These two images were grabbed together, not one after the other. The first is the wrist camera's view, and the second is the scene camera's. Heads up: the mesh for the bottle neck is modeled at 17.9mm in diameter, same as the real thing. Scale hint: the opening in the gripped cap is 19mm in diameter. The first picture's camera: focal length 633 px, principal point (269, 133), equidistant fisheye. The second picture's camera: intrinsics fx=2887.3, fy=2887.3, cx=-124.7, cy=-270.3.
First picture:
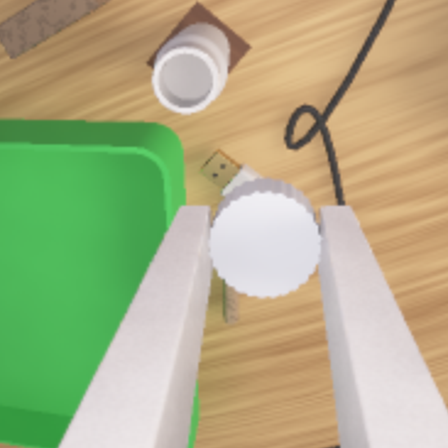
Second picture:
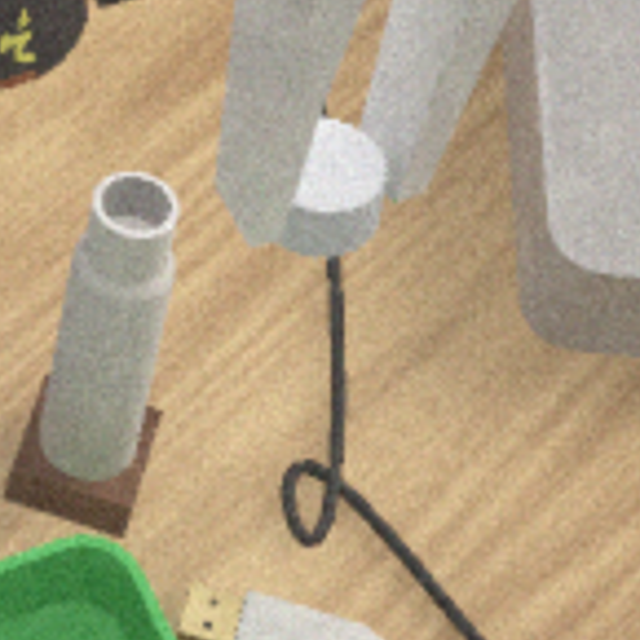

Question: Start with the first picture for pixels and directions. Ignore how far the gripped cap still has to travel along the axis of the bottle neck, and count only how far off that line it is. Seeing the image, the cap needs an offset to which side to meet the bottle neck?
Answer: The left
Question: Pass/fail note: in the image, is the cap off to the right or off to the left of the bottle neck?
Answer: Off to the right
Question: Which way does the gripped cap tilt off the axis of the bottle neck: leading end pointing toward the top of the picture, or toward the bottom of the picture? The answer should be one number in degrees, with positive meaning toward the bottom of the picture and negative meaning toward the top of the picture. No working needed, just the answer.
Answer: +3
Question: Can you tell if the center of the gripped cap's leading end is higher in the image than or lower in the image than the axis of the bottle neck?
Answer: Lower
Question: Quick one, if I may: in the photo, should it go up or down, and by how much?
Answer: Up, 31.4 mm
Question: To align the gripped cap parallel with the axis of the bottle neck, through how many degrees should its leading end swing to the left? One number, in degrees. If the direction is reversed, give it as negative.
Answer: +3
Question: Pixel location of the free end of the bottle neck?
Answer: (185, 80)
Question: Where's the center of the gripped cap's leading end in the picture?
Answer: (265, 227)
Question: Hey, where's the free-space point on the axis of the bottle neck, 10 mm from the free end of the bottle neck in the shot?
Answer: (182, 86)
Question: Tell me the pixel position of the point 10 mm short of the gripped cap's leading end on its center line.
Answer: (265, 242)
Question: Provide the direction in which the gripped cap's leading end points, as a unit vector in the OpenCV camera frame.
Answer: [0.00, -0.17, 0.99]
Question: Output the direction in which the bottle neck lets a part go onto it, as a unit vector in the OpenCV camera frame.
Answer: [-0.05, -0.22, 0.97]
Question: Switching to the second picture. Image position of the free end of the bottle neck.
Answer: (135, 203)
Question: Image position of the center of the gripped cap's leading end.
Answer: (315, 209)
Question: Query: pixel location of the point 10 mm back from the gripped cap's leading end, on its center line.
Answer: (320, 174)
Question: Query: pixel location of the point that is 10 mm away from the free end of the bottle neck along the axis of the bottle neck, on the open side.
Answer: (142, 171)
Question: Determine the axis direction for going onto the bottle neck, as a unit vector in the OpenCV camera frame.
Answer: [-0.07, 0.76, 0.65]
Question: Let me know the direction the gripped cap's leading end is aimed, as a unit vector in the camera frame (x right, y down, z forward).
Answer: [0.00, 0.78, 0.62]
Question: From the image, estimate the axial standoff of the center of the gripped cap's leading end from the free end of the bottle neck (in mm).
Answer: 26.2 mm
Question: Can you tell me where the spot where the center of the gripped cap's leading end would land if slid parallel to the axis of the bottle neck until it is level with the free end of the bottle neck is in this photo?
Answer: (293, 294)
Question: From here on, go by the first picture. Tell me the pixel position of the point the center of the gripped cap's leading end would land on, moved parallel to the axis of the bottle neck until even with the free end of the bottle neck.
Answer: (260, 193)
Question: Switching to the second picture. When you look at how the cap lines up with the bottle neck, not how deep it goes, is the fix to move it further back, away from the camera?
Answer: Yes
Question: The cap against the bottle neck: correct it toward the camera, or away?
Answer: away
